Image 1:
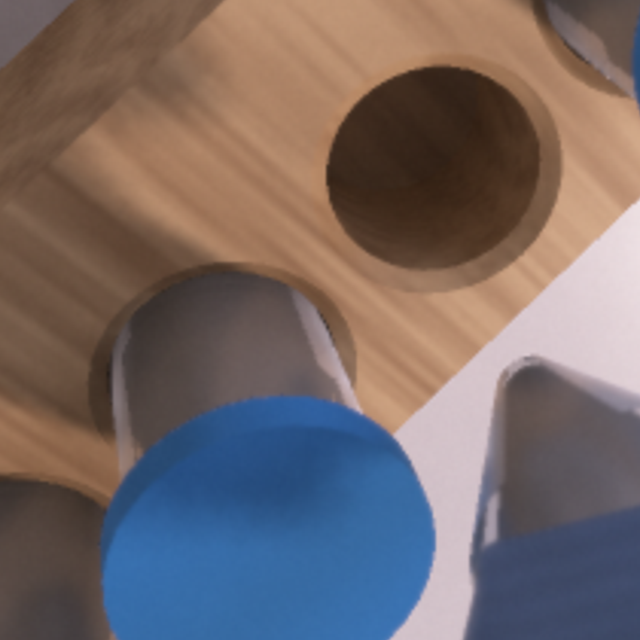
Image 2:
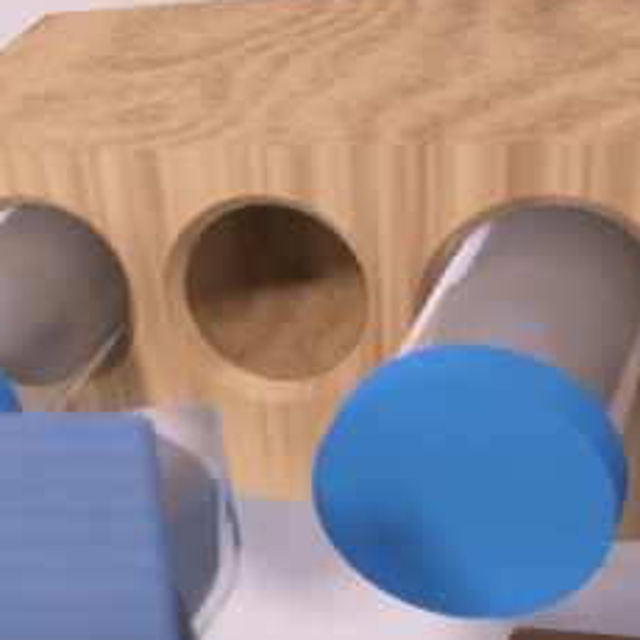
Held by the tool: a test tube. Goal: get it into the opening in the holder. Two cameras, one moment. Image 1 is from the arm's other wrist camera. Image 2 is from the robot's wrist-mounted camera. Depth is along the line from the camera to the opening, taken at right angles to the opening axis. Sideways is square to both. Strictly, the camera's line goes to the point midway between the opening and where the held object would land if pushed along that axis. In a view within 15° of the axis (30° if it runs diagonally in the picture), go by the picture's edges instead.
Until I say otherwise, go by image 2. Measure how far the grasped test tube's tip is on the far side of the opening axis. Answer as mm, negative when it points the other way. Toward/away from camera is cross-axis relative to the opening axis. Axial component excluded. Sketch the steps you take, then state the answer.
Image 2: leading end at (197, 427), opening at (268, 304)
Image 1: leading end at (527, 382), opening at (441, 177)
Let g be the gap along the axis, d the offset away from image 2's camera, and s the offset to the right in image 2
s ≈ 1.5 mm
In image 2 it looks 13.7 mm out along the axis: 0.57 g + 0.82 d - 0.01 s = 13.7
In image 1 it looks 19.6 mm out along the axis: 0.41 g - 0.81 d - 0.42 s = 19.6
Solving: g = 34.7 mm, d = -7.4 mm
Answer: -7.4
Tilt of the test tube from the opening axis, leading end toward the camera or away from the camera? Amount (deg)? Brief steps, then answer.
If it were straight, the test tube would be seen about 41° from end-on
It's seen about 34° from end-on
Its rear end leans 41 - 34 = 7° toward the camera, so its leading end points away from the camera
Answer: away, 7°
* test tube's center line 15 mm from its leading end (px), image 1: (585, 483)
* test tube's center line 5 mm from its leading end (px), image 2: (180, 450)
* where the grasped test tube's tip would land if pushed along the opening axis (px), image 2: (309, 267)
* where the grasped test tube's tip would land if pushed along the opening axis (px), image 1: (434, 240)
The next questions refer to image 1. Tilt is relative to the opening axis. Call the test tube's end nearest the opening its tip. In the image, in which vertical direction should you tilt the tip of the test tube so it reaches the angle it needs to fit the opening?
Down
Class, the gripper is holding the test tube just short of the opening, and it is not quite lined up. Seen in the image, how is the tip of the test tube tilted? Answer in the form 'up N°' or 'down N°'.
up 7°
